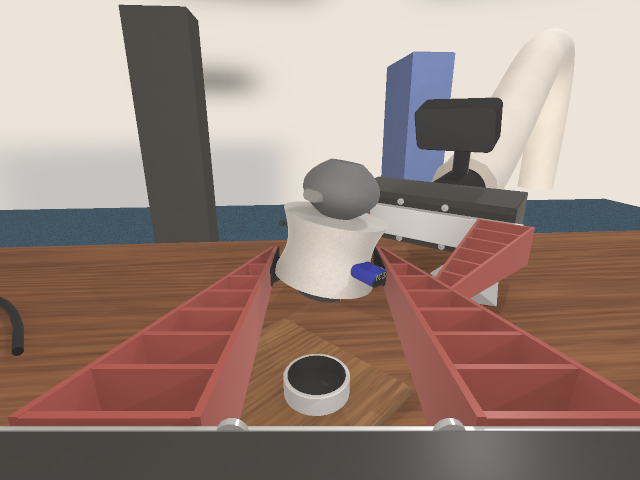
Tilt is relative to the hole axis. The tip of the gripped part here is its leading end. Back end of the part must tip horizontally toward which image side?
Left
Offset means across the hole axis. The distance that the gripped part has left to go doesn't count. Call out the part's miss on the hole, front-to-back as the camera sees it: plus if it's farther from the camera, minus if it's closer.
+23 mm
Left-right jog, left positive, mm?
2 mm
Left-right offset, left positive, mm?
-2 mm
